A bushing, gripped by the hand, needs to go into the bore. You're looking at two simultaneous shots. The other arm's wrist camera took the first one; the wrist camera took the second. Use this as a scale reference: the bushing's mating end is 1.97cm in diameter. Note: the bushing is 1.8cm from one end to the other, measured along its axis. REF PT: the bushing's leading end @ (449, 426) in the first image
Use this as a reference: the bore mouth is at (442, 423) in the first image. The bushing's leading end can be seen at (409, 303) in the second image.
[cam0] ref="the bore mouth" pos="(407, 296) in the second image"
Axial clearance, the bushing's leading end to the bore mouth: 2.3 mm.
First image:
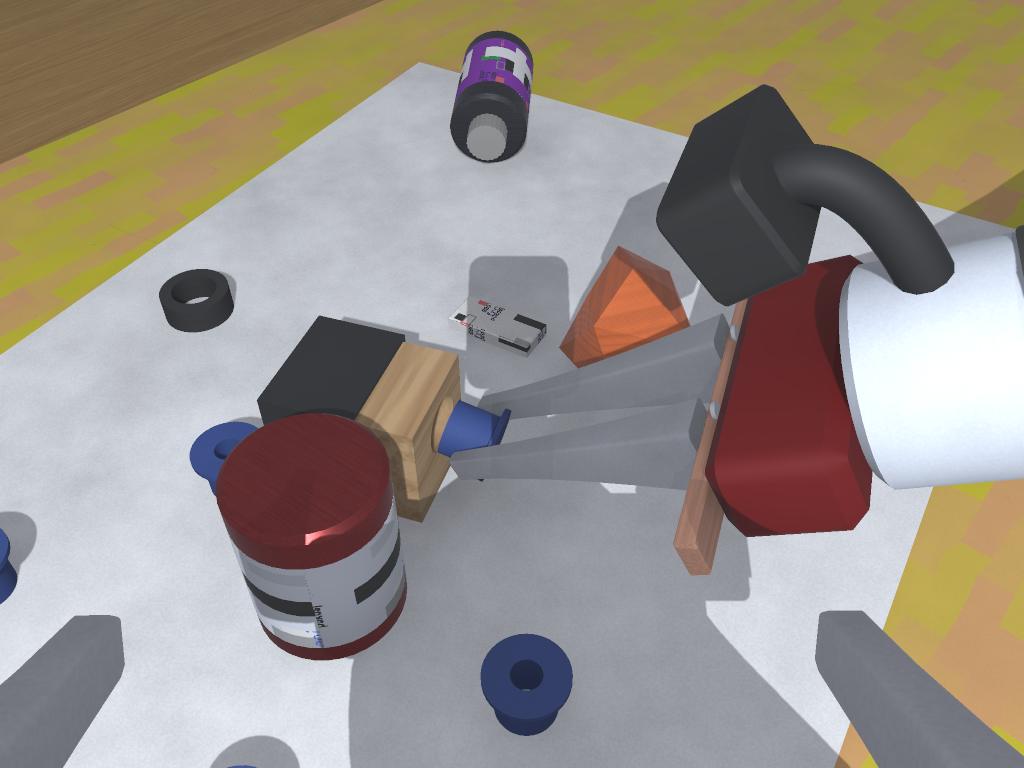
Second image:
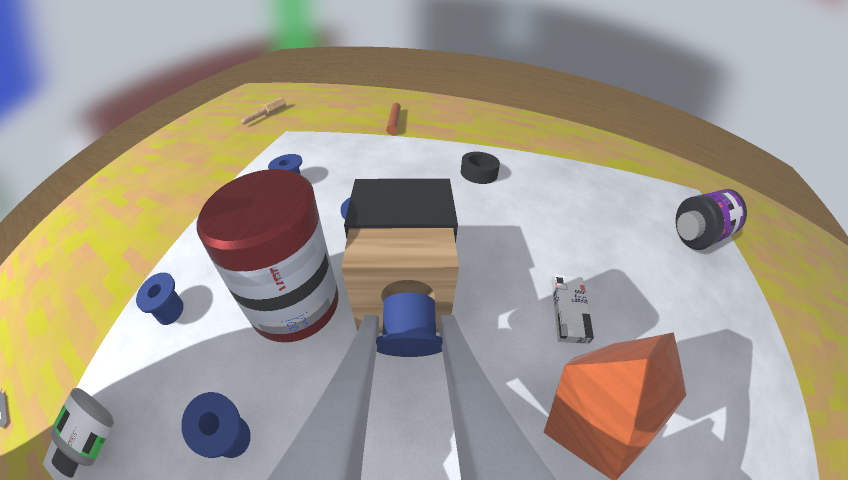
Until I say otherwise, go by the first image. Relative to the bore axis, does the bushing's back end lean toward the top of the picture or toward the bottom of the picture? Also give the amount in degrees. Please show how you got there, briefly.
Leading end at (449, 426)
10 mm back along its center line: (475, 437)
If it were straight, that would be at (476, 433)
The difference has a component of 4.3 px toward the bottom of the picture
At about 2.9 px/mm, that's 4.3 / 2.9 = 1.5 mm
Its back end leans asin(1.5 / 10) = 9° that way, so its leading end points toward the top of the picture
Answer: 9° down

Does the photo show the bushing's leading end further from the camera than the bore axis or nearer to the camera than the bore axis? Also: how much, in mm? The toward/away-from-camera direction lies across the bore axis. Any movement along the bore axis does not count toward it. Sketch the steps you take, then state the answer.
The first image: leading end at (449, 426), bore at (442, 423)
The second image: leading end at (409, 303), bore at (407, 296)
Let g be the gap along the axis, d the offset away from the first image's camera, and s the offset downward in the first image
s ≈ 0.3 mm
In the first image it looks 2.5 mm out along the axis: 0.96 g + 0.29 d = 2.5
In the second image it looks 0.5 mm across the axis (right is positive): 0.65 d - 0.76 s = 0.5
Solving: g = 2.3 mm, d = 1.1 mm
Answer: 1.1 mm further

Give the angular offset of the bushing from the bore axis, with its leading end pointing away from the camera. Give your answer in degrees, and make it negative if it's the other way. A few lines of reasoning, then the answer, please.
If it were straight, the bushing would be seen about 74° from end-on
It's seen about 83° from end-on
Its back end leans 83 - 74 = 9° further from the camera, so its leading end points nearer to the camera
Answer: -9
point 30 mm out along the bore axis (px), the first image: (524, 444)
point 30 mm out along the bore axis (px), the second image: (408, 368)
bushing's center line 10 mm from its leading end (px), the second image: (409, 328)
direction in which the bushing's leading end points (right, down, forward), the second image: [-0.02, -0.82, 0.57]
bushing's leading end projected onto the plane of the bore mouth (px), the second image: (409, 298)
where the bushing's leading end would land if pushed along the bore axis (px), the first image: (442, 424)

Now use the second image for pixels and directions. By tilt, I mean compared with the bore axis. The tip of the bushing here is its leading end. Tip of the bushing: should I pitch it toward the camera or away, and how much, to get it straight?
Away, 13°

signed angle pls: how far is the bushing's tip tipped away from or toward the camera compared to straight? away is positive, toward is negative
-13°
